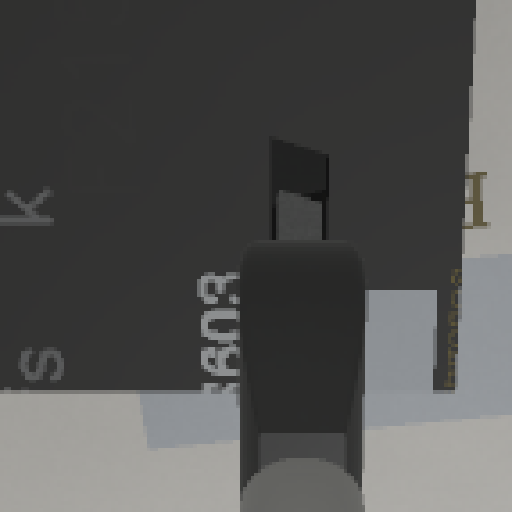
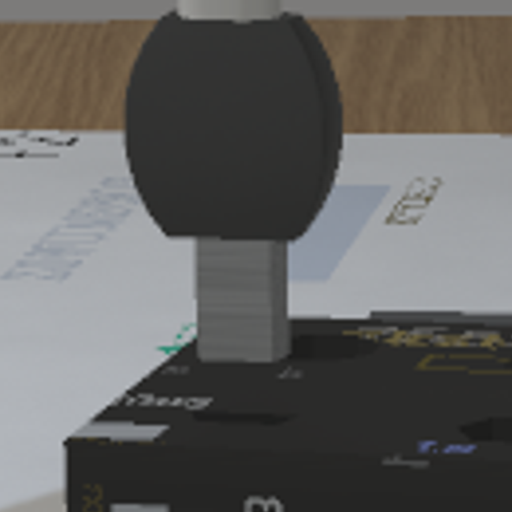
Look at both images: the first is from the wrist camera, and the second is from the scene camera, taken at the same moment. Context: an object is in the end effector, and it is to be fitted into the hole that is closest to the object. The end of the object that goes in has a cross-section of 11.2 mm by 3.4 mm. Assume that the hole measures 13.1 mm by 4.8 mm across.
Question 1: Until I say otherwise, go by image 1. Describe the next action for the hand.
It's lined up and straight, so guide it straight in.
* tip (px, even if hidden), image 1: (299, 250)
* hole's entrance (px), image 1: (299, 210)
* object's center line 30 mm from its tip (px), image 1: (301, 449)
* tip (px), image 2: (239, 357)
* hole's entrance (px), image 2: (240, 418)
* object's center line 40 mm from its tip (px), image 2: (230, 17)
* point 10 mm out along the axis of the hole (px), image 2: (238, 335)
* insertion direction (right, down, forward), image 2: [0.01, 0.97, 0.23]
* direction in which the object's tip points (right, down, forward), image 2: [0.01, 0.97, 0.23]
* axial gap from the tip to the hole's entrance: 7.3 mm
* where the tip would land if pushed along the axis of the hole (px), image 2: (240, 418)
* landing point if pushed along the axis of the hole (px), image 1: (299, 210)
